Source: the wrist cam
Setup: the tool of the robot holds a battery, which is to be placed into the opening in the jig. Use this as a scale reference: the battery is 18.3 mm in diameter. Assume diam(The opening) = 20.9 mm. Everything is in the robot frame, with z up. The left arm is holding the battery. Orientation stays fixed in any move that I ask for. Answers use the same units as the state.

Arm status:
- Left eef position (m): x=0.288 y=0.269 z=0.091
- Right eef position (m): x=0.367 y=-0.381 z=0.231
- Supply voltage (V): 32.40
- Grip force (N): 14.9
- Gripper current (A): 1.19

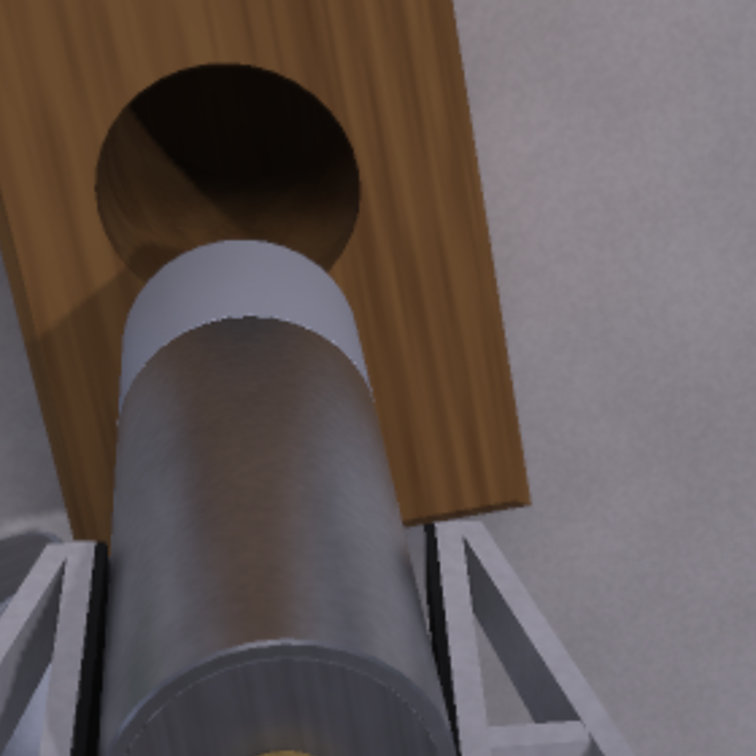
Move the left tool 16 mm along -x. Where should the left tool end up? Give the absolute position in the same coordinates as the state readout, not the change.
x=0.272 y=0.269 z=0.091
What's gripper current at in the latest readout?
1.19 A
